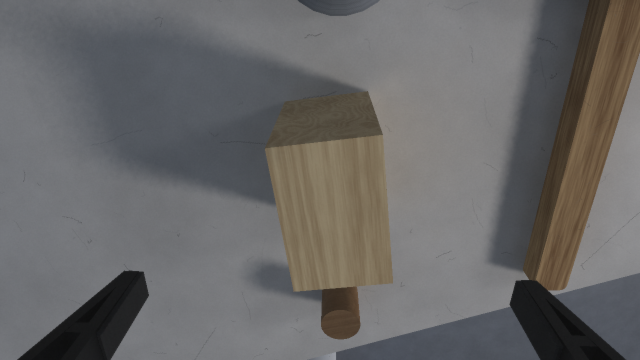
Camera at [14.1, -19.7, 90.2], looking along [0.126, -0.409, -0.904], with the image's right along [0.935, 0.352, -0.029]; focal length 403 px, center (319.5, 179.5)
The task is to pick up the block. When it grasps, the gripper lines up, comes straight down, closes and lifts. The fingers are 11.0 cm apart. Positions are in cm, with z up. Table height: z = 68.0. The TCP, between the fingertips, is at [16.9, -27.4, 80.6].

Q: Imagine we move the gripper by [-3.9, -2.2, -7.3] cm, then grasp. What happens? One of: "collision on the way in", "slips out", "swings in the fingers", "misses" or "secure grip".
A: collision on the way in

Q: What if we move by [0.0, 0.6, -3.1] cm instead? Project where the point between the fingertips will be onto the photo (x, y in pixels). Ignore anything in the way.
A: [334, 218]

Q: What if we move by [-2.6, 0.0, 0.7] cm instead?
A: [240, 276]

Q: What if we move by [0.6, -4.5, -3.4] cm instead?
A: [302, 314]
